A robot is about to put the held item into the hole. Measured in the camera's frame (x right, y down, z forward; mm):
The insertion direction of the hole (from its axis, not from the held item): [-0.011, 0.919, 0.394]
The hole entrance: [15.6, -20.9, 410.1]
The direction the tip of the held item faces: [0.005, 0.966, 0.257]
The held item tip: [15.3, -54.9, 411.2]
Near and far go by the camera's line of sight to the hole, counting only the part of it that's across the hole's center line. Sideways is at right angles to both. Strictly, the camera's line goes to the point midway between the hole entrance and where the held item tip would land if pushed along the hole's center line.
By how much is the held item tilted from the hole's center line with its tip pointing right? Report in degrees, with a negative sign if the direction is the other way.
1

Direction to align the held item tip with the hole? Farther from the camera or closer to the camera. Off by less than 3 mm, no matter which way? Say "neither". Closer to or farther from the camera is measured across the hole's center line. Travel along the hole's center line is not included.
closer

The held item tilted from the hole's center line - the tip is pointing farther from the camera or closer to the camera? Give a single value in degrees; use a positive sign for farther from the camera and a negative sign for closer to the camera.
-8

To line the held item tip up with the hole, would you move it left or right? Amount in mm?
1.2 mm right
